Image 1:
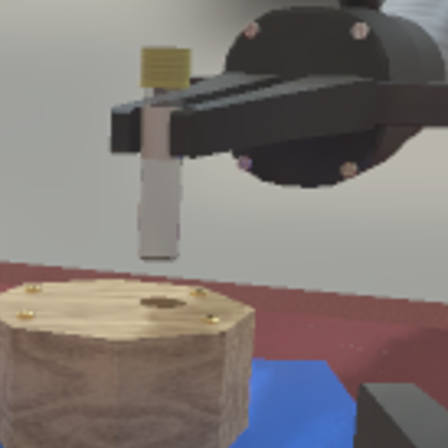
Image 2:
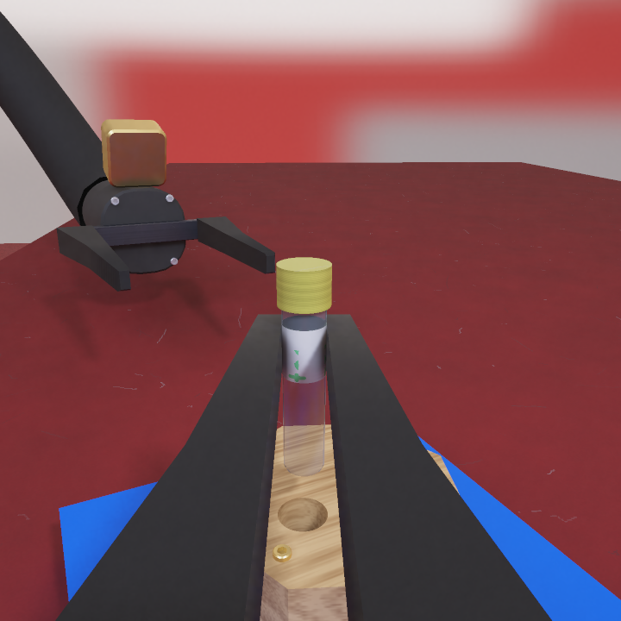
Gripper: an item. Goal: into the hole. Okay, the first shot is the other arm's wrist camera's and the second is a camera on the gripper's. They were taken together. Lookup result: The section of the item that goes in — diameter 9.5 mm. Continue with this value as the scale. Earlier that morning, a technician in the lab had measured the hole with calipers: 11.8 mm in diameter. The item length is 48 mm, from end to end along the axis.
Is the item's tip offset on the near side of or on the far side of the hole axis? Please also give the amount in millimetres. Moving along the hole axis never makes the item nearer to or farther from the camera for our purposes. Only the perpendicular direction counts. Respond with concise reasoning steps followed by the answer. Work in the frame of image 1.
Image 1: bottom at [158, 258], hole at [162, 302]
Image 2: bottom at [304, 465], hole at [302, 514]
Let g be the gap along the axis, d the offset away from image 1's camera, and s the offset to the right in image 1
s ≈ -1.5 mm
In image 1 it looks 10.4 mm out along the axis: 0.98 g + 0.21 d = 10.4
In image 2 it looks 10.7 mm out along the axis: 0.77 g - 0.59 d - 0.24 s = 10.7
Solving: g = 11.2 mm, d = -2.9 mm
Answer: Near side, 2.9 mm

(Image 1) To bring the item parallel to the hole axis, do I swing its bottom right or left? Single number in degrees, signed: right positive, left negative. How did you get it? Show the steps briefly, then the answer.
Bottom at [158, 258]
30 mm back along its center line: [163, 130]
If it were straight, that would be at [163, 130]
The difference has a component of 0.0 px left
At about 4.37 px/mm, that's 0.0 / 4.37 = 0.0 mm
Its rear end leans asin(0.0 / 30) = 0° that way
Answer: 0

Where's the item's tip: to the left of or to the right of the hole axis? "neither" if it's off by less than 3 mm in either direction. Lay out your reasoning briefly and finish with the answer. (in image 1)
Bottom at [158, 258], hole at [162, 302]
Gap along the axis ≈ 11.2 mm
Pushed straight in, it lands at [156, 304]
Its miss has a component of 6.1 px left
Scale that way ≈ 4.17 px/mm
Offset = 6.1 / 4.17 = 1.5 mm
Answer: neither
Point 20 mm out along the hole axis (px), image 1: [165, 220]
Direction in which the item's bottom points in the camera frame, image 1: [-0.02, 0.96, 0.28]
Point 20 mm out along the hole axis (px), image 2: [302, 440]
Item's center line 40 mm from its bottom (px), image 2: [304, 302]
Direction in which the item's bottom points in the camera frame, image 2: [0.00, 0.94, 0.33]
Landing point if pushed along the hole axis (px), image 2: [304, 505]

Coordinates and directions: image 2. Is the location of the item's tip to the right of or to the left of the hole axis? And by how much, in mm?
Right, 0.3 mm

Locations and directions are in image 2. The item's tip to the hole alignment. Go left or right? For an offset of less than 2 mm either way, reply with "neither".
neither
